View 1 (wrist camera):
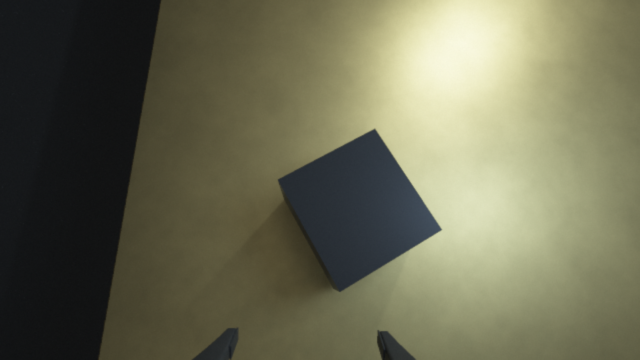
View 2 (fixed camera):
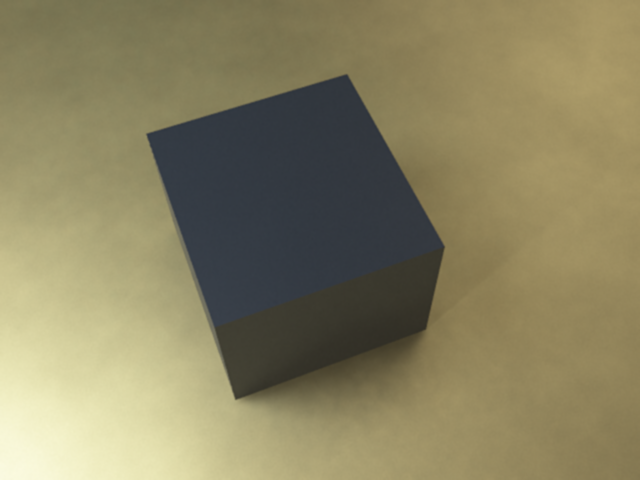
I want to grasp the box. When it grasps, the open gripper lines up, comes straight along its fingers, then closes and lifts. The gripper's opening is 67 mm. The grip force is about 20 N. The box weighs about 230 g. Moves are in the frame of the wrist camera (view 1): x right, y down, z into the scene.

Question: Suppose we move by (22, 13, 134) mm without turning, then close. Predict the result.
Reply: It slips out as the fingers close.

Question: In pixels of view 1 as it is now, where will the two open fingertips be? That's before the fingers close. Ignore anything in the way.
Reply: (300, 278) and (376, 280)
